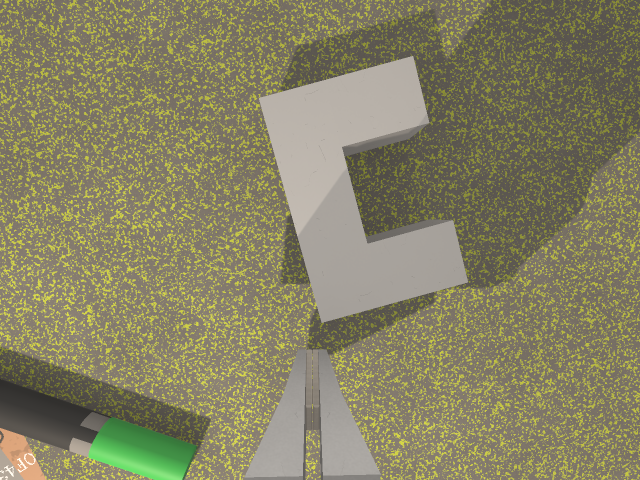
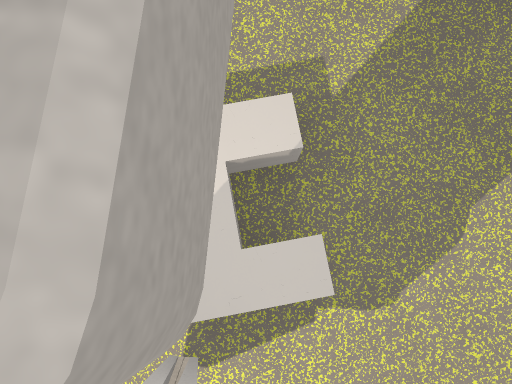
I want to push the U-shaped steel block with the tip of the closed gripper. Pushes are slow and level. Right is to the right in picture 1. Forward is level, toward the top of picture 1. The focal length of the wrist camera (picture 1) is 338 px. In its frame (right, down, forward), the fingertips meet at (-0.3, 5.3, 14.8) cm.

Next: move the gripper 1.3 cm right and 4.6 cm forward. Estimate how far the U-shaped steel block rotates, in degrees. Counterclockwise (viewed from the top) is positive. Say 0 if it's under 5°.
0

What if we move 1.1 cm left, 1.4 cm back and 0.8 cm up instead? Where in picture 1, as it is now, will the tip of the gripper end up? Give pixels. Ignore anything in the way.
(287, 401)

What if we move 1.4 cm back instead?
(312, 391)
